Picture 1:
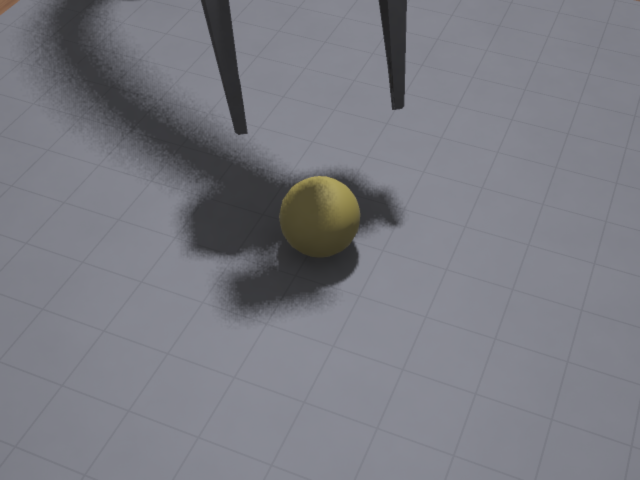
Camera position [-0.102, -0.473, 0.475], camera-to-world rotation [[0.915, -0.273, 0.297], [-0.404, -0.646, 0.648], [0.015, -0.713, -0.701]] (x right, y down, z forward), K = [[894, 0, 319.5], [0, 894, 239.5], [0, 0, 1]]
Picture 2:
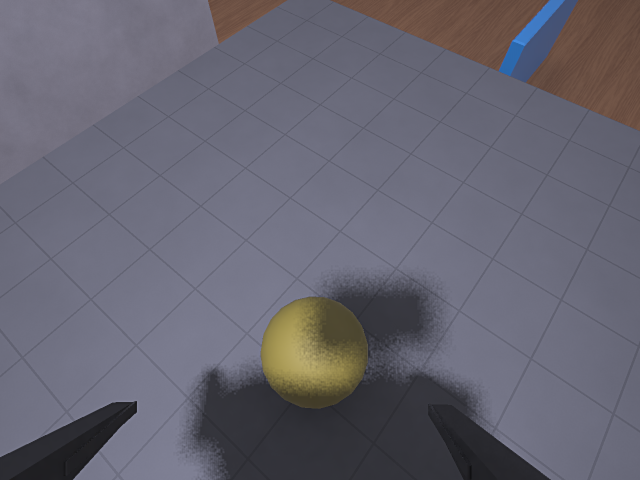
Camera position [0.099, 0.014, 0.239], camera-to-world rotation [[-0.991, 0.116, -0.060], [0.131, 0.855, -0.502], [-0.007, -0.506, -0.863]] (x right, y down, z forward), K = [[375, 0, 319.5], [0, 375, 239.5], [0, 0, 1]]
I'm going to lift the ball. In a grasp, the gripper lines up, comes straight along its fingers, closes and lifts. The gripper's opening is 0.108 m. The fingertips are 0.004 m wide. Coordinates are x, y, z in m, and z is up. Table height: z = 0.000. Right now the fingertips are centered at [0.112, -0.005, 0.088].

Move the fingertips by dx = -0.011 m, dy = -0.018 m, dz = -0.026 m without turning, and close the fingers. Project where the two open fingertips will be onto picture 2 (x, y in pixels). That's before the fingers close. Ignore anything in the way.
[190, 368] and [426, 369]

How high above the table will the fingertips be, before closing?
0.062 m

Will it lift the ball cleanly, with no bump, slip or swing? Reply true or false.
false
